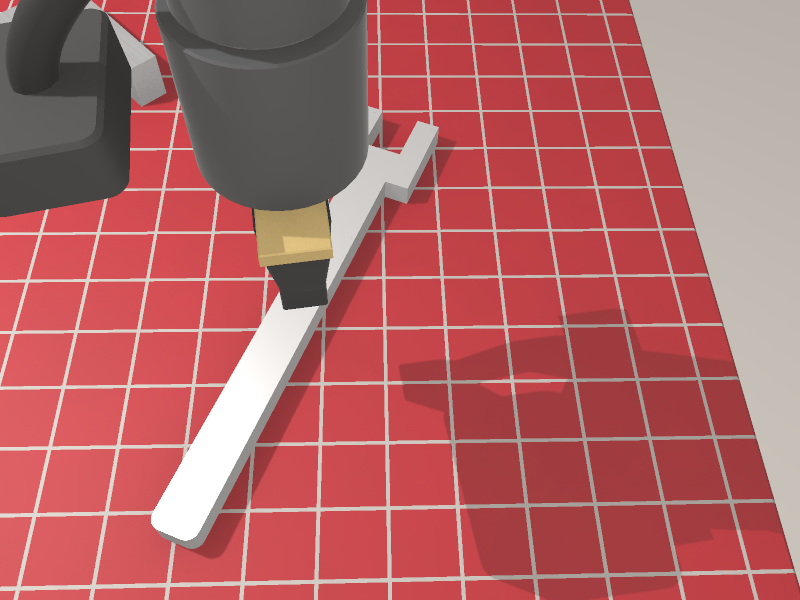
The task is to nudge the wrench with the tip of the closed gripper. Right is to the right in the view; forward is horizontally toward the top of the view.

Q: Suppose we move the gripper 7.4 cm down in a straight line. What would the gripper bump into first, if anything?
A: The wrench
